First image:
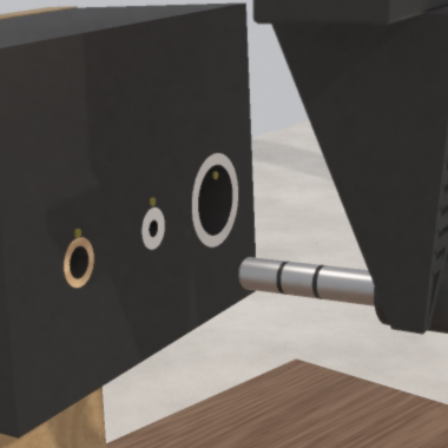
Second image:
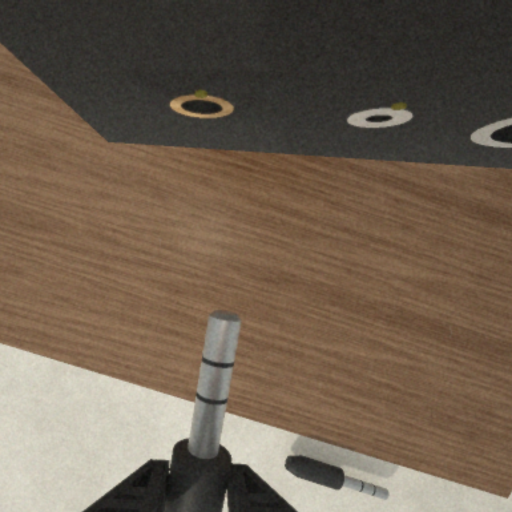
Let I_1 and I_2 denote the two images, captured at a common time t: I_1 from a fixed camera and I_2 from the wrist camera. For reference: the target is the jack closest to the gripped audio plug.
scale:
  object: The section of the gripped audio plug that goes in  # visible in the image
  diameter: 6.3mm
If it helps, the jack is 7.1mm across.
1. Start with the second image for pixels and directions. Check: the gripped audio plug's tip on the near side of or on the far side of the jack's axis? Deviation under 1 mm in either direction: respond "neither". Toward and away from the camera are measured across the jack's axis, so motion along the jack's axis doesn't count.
neither
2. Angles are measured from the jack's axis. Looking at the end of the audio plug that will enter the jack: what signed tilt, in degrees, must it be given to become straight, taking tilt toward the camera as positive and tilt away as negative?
2°
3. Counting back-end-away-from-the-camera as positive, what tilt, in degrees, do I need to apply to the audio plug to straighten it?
2 degrees
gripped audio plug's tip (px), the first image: x=244, y=272
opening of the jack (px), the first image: x=79, y=262
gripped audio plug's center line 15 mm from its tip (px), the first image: x=313, y=281
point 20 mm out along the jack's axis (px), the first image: x=160, y=274
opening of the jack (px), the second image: x=201, y=107
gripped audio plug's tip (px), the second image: x=226, y=312
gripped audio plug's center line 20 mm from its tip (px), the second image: x=209, y=409
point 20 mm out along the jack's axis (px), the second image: x=193, y=229
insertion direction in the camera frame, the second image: [0.07, -0.97, -0.23]
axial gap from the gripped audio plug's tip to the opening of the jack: 34.9 mm
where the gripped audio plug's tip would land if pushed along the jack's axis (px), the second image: x=245, y=109
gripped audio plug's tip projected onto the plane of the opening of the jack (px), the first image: x=98, y=252
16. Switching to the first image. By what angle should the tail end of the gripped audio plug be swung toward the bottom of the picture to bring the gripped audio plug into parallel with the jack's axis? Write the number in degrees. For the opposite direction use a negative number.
1
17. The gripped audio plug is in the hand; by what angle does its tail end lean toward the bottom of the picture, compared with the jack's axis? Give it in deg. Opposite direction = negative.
-1
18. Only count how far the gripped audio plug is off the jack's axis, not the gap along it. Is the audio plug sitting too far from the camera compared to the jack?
Yes
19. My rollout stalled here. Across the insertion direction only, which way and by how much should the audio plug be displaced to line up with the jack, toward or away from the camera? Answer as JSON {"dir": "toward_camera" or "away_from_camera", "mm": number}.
{"dir": "toward_camera", "mm": 6.8}
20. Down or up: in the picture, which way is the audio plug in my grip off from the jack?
up
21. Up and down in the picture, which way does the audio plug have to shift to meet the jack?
Down
